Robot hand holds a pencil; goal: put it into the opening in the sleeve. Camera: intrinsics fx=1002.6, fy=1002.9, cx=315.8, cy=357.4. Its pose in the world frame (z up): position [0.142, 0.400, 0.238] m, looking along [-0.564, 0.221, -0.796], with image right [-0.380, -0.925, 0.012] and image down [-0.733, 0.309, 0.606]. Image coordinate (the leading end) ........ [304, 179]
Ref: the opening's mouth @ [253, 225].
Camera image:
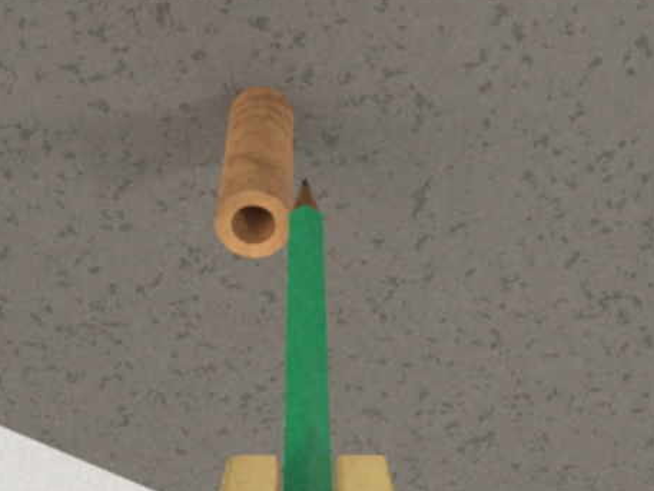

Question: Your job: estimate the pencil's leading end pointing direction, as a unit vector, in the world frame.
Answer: [0.00, 0.00, -1.00]
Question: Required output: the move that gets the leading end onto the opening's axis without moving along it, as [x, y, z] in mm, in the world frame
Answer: [-5.5, 14.0, 0.0]
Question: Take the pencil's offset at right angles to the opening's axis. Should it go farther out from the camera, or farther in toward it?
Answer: Farther out from the camera, 11.0 mm.
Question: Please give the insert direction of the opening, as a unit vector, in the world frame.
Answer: [0.00, 0.00, -1.00]
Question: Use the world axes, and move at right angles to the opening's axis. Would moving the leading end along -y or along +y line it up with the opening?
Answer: +y
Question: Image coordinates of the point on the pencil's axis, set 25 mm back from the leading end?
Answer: [305, 243]
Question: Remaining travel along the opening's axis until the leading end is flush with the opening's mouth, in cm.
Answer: 0.01 cm
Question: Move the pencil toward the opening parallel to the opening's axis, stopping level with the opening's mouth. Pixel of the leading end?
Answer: [304, 179]
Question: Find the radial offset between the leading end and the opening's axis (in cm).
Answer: 1.50
